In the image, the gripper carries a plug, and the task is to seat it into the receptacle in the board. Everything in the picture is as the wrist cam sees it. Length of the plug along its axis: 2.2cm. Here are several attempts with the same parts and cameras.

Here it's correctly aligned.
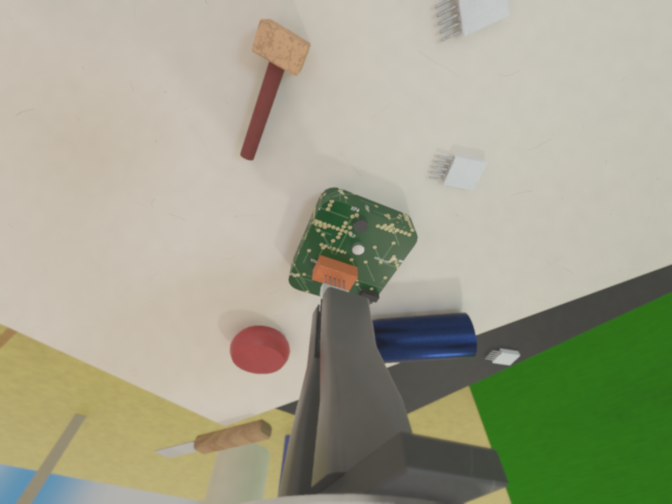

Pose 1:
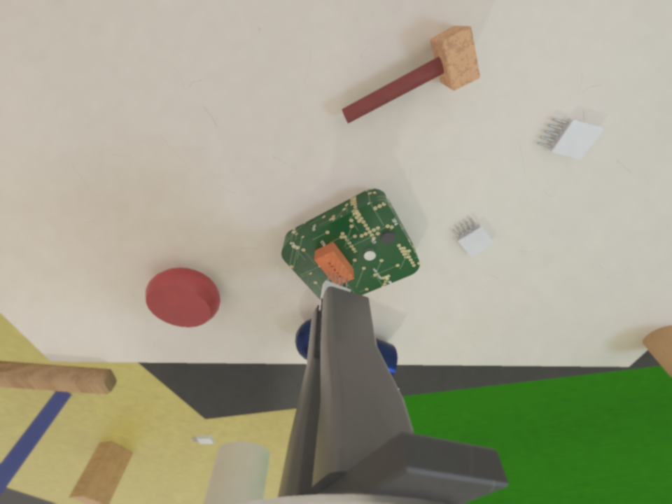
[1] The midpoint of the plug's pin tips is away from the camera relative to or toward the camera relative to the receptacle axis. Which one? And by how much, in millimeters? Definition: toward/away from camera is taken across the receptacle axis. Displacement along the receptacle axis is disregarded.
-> 2.3 mm away
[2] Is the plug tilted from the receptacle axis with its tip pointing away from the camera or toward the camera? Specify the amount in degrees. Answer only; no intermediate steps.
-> 8° toward
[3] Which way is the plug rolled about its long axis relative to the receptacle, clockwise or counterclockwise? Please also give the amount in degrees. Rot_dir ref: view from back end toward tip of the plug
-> 32° counterclockwise
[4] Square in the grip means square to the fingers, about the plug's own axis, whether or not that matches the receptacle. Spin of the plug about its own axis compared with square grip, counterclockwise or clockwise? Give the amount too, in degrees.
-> 4° clockwise
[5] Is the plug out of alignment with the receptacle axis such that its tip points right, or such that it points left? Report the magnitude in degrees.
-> 5° right
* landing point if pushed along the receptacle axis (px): (338, 273)

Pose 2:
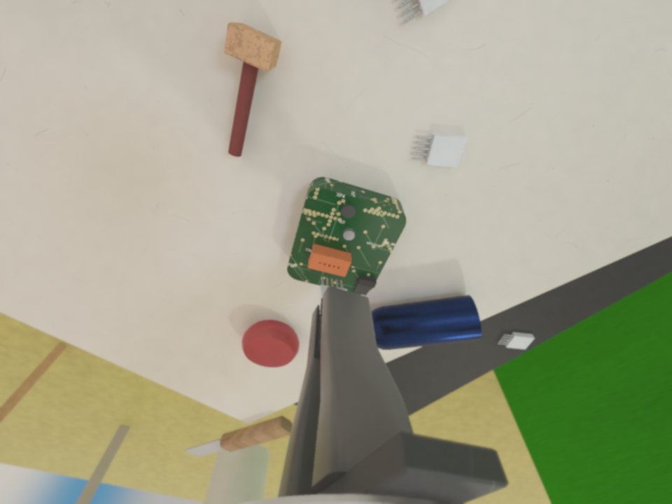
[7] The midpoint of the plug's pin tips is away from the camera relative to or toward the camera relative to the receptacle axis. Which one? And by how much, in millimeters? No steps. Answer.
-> 1.8 mm away
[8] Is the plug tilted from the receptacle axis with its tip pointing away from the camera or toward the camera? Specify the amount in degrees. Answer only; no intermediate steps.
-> 1° toward
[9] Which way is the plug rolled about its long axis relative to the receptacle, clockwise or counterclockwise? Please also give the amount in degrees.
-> 1° clockwise
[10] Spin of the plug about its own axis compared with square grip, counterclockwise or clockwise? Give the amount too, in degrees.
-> 4° counterclockwise
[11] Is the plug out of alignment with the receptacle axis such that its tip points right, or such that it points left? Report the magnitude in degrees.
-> 6° left
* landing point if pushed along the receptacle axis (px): (332, 268)

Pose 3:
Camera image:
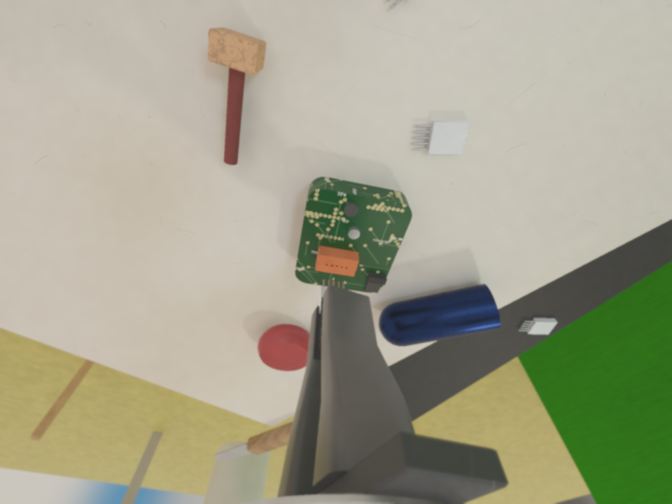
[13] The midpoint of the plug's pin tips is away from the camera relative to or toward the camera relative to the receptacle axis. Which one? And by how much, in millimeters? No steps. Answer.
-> 5.4 mm away
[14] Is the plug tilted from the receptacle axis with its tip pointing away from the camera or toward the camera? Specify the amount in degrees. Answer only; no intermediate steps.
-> 5° away
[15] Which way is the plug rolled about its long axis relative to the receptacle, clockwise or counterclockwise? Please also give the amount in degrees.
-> 0°
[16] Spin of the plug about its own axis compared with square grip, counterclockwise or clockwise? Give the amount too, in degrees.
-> 11° counterclockwise
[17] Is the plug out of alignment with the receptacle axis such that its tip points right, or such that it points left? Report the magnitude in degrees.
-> 2° left
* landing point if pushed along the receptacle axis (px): (333, 274)

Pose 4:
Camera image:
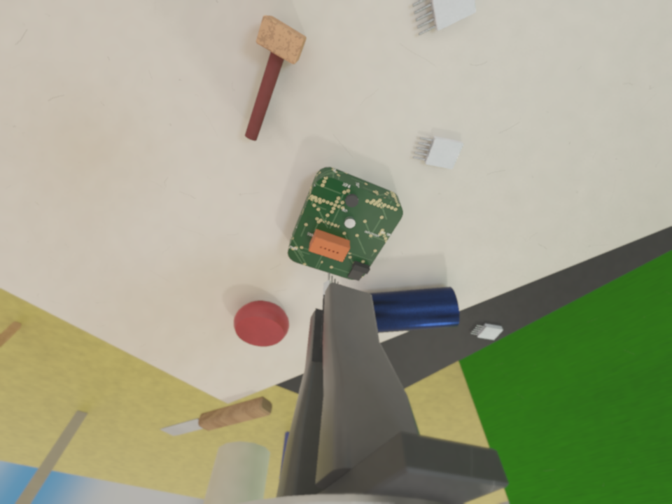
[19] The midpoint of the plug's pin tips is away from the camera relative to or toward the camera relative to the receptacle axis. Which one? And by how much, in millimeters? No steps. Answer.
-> 1.1 mm away
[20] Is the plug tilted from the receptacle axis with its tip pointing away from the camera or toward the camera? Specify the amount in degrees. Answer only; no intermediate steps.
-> 0°
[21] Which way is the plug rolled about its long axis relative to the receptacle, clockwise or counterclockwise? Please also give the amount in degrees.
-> 31° clockwise
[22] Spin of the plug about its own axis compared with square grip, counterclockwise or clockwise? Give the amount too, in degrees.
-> 31° clockwise
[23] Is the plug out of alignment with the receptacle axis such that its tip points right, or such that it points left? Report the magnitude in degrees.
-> 0°
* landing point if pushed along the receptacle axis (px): (335, 251)

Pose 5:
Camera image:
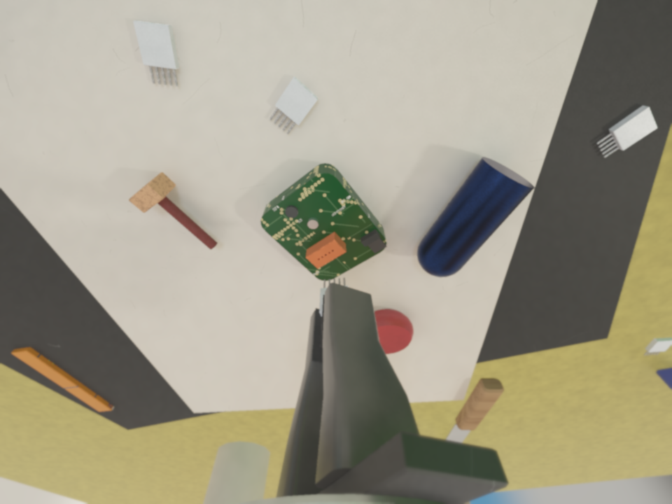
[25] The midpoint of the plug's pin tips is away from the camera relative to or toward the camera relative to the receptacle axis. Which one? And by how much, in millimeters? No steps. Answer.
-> 1.6 mm toward
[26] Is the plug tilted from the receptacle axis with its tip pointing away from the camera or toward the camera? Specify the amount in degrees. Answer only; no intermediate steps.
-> 1° away
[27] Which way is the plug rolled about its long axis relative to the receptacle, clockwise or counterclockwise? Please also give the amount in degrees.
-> 30° clockwise
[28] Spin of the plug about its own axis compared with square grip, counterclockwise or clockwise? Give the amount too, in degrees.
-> 30° counterclockwise
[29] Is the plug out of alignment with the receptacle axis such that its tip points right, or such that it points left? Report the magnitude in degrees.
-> 1° left
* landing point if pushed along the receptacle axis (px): (334, 253)

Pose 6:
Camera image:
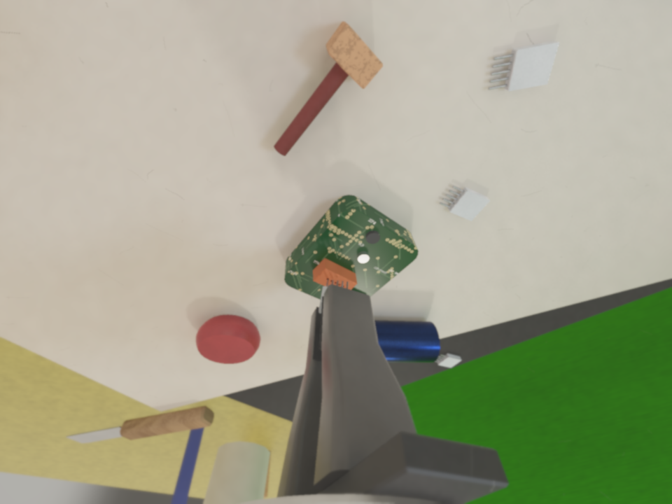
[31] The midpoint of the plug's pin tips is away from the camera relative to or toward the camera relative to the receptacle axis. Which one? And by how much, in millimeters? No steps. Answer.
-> 2.5 mm toward
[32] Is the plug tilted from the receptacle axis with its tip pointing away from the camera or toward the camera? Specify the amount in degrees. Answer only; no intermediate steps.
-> 8° away
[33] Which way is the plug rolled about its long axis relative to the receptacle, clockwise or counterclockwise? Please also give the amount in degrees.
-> 33° counterclockwise
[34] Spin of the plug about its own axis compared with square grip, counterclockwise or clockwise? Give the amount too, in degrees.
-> 18° counterclockwise
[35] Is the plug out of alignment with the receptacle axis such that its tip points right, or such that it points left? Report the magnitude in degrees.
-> 8° right
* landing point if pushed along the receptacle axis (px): (337, 279)

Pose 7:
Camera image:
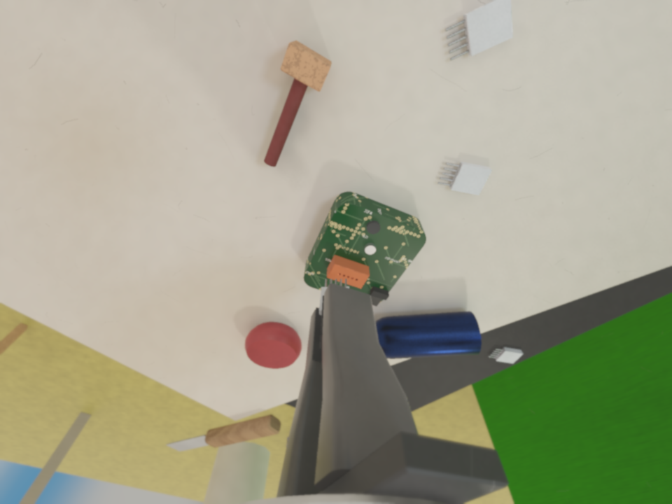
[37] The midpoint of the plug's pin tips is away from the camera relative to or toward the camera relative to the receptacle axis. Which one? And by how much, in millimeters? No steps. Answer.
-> 5.9 mm toward
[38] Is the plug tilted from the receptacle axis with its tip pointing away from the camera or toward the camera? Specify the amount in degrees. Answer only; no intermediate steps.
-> 1° away
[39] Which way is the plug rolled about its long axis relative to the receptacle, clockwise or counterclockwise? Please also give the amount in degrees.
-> 26° counterclockwise
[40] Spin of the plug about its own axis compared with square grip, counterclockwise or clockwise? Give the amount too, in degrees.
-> 26° counterclockwise
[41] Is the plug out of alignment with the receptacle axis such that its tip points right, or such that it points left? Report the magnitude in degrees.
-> 1° right
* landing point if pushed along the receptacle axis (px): (336, 268)
